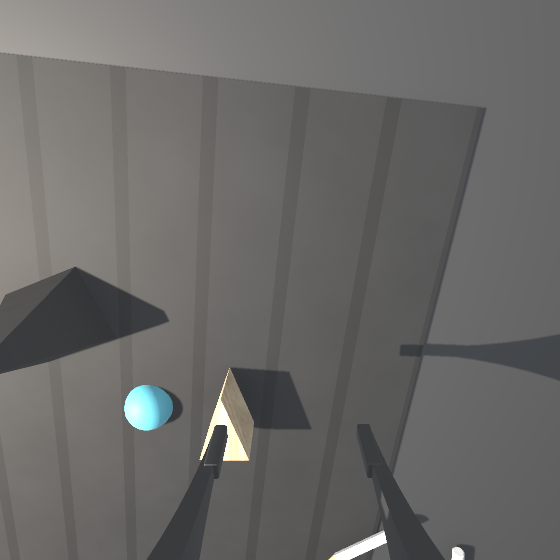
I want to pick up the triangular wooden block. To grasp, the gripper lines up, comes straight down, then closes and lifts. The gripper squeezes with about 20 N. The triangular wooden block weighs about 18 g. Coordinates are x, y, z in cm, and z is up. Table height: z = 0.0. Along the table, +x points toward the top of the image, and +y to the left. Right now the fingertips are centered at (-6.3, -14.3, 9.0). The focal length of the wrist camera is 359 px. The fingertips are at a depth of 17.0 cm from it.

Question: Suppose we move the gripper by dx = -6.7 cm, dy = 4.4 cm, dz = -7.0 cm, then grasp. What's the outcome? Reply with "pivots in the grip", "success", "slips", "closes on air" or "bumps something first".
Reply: success
